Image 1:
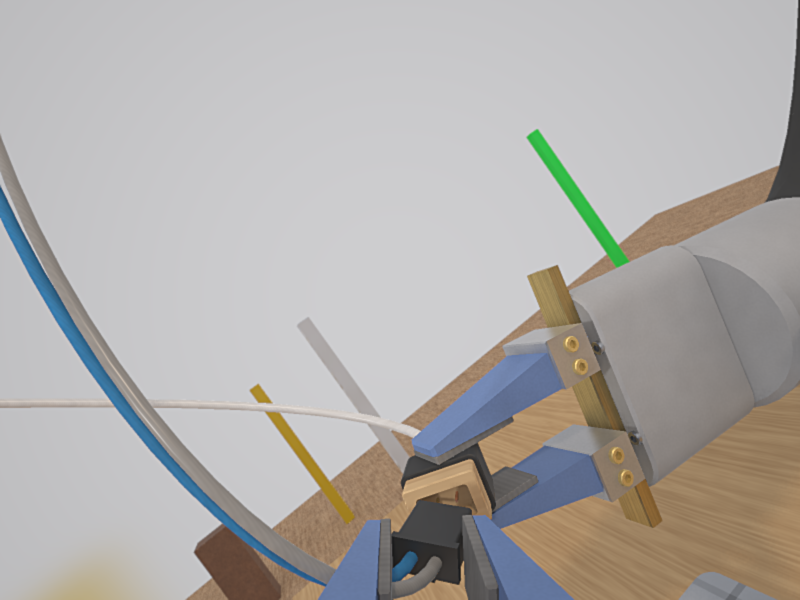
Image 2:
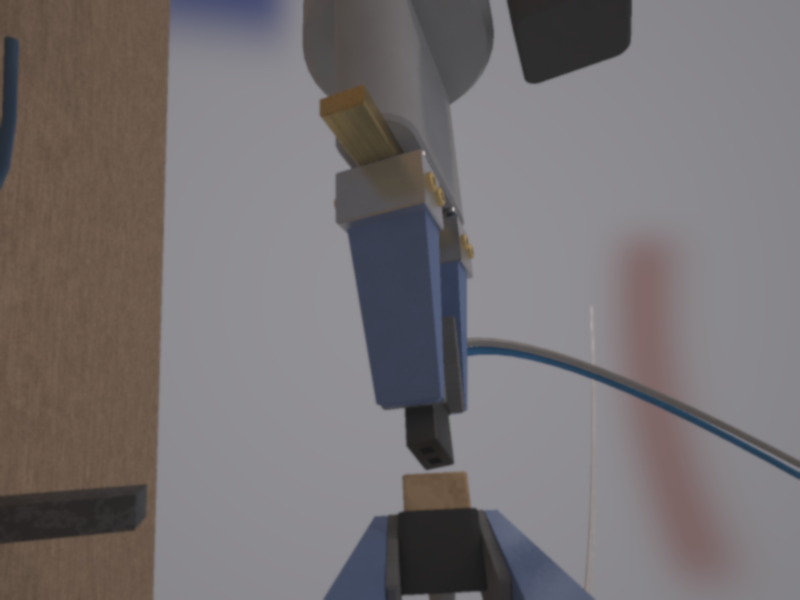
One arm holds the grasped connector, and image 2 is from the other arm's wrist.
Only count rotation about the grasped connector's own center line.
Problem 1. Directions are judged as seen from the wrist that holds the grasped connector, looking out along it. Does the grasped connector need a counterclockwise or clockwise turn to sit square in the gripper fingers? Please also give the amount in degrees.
Clockwise, 1.6 deg
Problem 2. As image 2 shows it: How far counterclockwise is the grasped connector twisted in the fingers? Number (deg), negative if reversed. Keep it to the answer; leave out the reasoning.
-1.6
